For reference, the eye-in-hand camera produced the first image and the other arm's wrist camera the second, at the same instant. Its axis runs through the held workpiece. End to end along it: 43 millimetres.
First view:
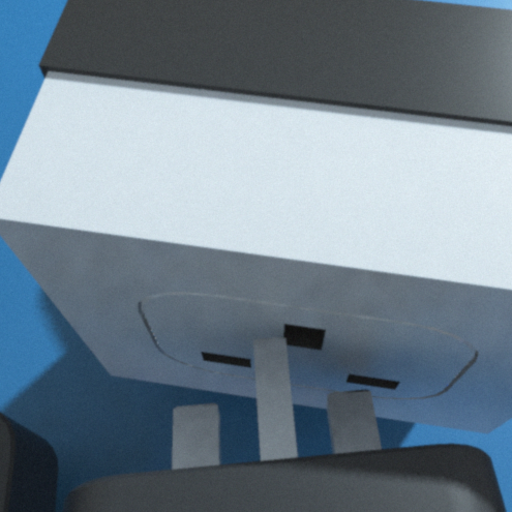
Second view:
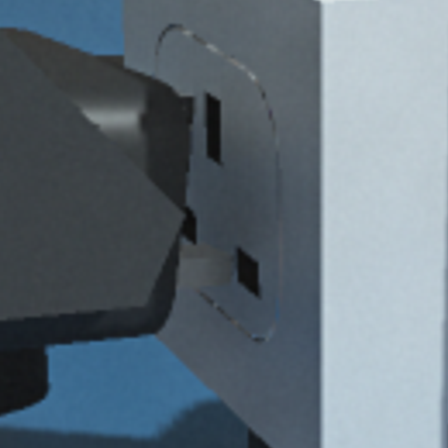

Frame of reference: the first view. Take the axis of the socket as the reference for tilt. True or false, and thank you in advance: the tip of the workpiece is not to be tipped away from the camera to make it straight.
True
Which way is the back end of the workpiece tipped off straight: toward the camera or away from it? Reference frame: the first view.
The back end is tipped toward the camera.
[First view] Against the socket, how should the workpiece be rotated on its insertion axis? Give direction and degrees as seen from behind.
Clockwise 1.7°
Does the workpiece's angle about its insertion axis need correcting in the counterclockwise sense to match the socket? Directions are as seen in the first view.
No.
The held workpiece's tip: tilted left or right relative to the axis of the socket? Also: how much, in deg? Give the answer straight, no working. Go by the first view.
left, 12.6 degrees
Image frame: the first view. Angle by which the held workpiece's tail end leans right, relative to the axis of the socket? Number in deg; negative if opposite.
+12.6
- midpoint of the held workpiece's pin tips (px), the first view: (271, 374)
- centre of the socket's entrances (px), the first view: (301, 353)
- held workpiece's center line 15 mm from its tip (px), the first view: (281, 499)
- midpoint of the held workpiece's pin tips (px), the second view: (180, 175)
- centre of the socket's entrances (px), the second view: (214, 181)
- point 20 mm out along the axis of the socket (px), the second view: (71, 199)
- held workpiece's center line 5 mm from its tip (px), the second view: (150, 176)
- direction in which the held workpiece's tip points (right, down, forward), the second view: [0.67, -0.10, 0.74]
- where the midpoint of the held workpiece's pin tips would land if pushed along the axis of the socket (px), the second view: (204, 172)
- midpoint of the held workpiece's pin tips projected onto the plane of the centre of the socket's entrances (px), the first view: (274, 349)
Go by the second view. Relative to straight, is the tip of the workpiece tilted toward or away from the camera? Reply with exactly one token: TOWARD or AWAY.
AWAY
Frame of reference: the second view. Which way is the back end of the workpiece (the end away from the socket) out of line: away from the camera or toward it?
Toward it
